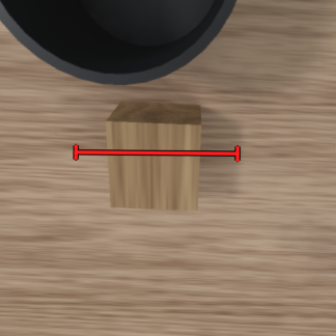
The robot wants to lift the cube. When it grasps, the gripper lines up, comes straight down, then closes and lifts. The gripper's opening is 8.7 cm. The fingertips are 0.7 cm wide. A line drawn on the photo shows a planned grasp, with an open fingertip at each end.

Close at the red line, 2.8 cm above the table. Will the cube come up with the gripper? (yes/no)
yes
